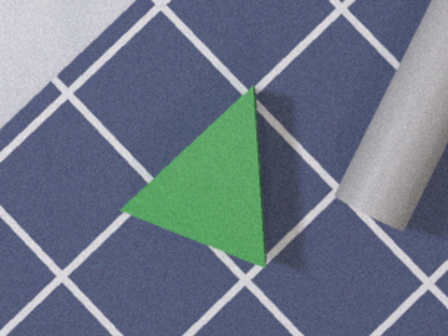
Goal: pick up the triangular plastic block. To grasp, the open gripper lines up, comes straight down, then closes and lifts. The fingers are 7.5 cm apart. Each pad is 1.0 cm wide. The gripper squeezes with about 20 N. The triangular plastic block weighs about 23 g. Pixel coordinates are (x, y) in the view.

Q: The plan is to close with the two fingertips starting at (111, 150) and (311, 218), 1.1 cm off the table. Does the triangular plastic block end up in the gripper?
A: Yes
